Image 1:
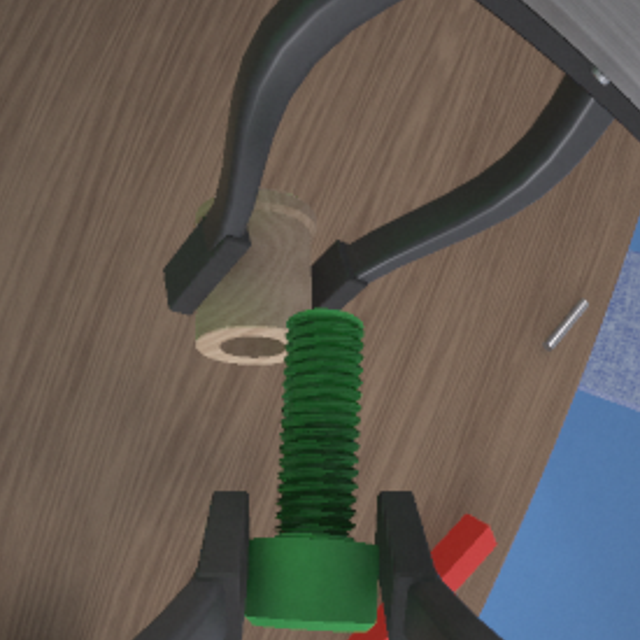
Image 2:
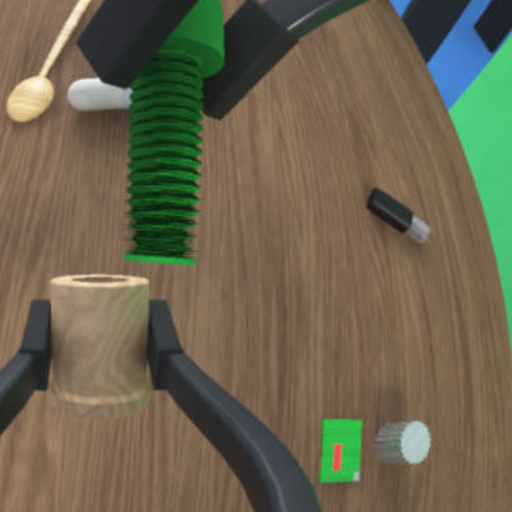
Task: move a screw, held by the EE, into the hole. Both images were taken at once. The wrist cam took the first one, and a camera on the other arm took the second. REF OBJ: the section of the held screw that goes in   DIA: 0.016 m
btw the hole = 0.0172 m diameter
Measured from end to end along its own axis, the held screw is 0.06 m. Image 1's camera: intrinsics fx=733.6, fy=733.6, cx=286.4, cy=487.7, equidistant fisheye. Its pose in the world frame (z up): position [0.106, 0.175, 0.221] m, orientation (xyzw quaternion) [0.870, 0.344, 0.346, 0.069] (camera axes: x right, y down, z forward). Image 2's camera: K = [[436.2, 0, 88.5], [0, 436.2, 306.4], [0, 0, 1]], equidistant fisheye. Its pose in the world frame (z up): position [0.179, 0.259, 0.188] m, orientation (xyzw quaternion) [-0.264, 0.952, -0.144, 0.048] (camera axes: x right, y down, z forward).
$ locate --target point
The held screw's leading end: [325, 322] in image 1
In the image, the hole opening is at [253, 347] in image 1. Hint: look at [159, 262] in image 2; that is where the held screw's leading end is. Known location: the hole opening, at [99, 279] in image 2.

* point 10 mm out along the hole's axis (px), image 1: [252, 384]
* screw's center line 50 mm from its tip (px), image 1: [312, 574]
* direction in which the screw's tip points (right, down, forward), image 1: [0.06, -0.99, 0.15]
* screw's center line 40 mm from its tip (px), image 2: [166, 78]
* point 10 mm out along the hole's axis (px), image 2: [99, 246]
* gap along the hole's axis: 8.2 mm
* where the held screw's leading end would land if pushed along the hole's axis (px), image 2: [158, 301]
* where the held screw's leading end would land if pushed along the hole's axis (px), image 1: [325, 285]
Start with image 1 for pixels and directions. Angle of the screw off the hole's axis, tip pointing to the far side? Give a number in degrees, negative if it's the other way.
0.6
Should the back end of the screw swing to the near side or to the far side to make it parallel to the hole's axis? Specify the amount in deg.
far side, 0.6°
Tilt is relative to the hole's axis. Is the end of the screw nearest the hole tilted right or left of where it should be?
right
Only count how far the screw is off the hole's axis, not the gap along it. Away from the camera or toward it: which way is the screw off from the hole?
toward
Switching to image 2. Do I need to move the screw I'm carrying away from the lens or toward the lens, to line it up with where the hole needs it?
I need to move it away from the lens.
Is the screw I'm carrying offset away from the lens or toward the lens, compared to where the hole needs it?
It's offset toward the lens.
